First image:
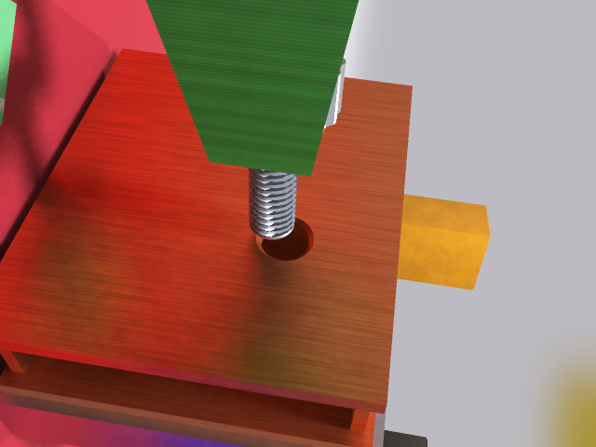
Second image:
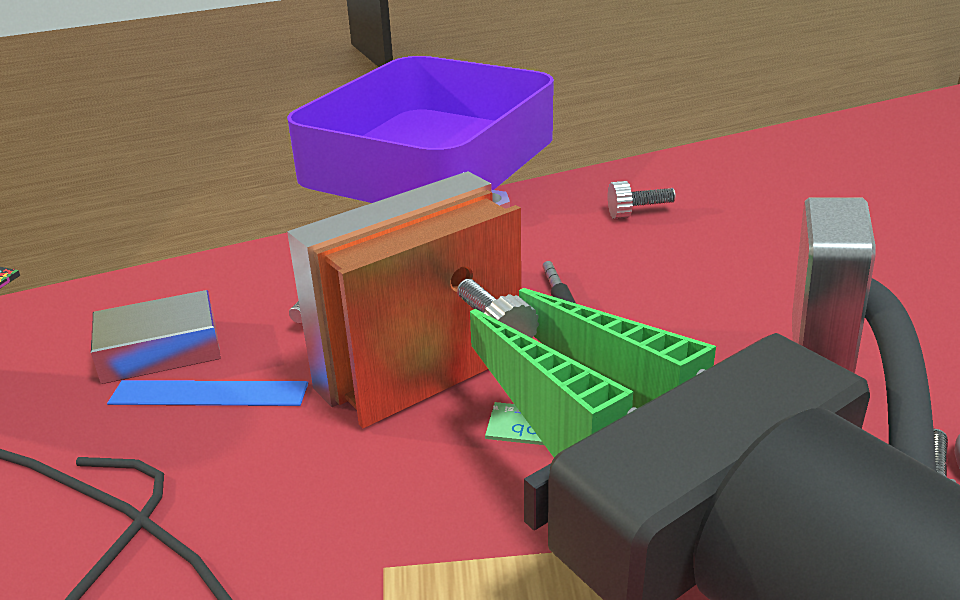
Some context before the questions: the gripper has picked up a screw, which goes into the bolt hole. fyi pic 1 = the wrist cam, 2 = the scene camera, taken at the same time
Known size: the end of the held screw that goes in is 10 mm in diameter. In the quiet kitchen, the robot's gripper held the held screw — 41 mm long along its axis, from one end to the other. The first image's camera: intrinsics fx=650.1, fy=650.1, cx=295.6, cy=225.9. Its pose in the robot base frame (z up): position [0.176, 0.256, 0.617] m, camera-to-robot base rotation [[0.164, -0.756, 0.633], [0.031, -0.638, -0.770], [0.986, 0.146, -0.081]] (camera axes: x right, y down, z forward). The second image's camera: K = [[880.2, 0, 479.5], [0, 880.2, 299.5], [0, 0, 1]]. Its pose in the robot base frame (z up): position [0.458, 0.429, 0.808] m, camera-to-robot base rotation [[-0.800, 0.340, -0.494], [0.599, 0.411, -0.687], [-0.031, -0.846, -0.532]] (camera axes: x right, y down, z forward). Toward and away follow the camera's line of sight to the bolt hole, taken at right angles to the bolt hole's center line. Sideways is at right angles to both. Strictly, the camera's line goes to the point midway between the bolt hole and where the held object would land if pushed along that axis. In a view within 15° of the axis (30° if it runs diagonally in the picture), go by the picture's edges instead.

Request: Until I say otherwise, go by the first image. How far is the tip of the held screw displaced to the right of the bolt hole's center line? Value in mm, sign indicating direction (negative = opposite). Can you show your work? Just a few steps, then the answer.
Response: Tip at [271, 224], bolt hole at [285, 237]
Gap along the axis ≈ 3.5 mm
Pushed straight in, it lands at [271, 234]
Its miss has a component of 13.4 px to the left
Scale that way ≈ 4.58 px/mm
Offset = 13.4 / 4.58 = 2.9 mm
Answer: -2.9

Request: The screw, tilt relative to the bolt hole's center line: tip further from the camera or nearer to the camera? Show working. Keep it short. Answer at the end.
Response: If it were straight, the screw would be seen about 40° from end-on
It's seen about 45° from end-on
Its rear end leans 45 - 40 = 5° further from the camera, so its tip points nearer to the camera
Answer: Nearer

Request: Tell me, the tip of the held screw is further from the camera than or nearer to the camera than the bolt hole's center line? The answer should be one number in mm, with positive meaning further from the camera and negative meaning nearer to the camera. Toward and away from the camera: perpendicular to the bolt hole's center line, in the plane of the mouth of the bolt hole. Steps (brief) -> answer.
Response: The first image: tip at [271, 224], bolt hole at [285, 237]
The second image: tip at [465, 288], bolt hole at [461, 279]
Let g be the gap along the axis, d the offset away from the first image's camera, and s the offset to the right in the first image
s ≈ -2.9 mm
In the first image it looks 2.8 mm out along the axis: 0.62 g + 0.78 d + 0.01 s = 2.8
In the second image it looks 3.8 mm out along the axis: 0.7 g - 0.39 d - 0.59 s = 3.8
Solving: g = 3.5 mm, d = 0.9 mm
Answer: 0.9

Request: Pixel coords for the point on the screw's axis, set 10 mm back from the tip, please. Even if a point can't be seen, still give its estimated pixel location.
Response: [272, 189]

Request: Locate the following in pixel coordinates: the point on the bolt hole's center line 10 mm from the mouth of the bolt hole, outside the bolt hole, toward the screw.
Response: [285, 207]

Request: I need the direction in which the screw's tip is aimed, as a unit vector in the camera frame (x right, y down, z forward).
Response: [-0.04, 0.71, 0.71]

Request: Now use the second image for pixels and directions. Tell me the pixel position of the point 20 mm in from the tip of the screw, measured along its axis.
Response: [489, 307]

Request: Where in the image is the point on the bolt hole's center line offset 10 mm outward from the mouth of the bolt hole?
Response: [474, 288]

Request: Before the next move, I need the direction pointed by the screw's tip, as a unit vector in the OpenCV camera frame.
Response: [-0.52, -0.44, 0.73]

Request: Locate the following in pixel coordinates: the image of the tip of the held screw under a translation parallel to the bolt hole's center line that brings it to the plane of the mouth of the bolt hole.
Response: [461, 285]

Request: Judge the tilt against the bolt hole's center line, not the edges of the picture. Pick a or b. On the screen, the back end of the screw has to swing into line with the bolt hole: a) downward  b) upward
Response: b

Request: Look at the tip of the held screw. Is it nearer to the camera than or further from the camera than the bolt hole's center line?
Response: Further

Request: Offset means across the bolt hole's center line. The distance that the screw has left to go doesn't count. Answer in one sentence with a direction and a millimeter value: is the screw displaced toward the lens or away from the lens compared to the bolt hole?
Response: It is displaced 2.0 mm away from the lens.
